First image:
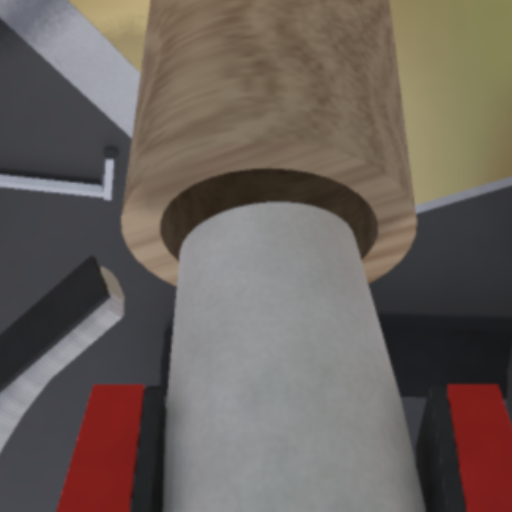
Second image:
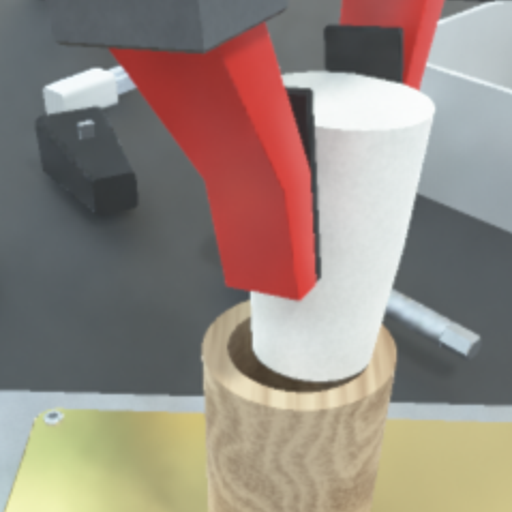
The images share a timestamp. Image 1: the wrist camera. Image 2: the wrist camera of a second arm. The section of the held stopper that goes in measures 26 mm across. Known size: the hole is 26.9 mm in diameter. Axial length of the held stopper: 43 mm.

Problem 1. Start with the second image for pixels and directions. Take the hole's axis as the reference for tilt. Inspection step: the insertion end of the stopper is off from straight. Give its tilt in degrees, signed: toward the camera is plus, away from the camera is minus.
4°
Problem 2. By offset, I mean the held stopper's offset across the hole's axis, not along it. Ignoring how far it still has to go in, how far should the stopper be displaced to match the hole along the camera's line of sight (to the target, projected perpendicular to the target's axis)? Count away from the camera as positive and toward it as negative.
+1.3 mm
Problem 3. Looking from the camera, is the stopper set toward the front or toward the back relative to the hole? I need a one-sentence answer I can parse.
It is set toward the front.
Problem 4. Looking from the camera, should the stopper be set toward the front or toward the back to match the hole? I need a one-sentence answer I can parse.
It should be set toward the back.
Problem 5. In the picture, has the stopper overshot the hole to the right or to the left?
It has overshot to the right.
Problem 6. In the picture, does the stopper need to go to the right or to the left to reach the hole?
It needs to go to the left.
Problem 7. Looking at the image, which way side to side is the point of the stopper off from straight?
Left
